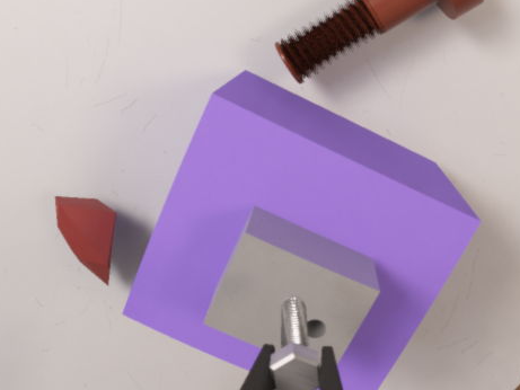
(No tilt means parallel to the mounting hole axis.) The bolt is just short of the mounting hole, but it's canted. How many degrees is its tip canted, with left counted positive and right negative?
+3°

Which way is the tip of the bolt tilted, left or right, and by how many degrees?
Left, 3 degrees

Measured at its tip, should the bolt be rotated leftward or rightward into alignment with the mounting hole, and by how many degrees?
Rightward, 3°

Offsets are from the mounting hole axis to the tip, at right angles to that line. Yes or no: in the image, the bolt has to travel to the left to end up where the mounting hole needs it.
No

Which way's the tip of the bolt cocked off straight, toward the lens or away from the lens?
Away

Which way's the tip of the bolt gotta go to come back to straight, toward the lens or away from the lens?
Toward

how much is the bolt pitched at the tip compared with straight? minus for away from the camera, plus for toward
-4°

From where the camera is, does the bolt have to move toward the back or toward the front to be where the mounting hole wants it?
back

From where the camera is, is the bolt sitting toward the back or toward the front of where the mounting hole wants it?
front
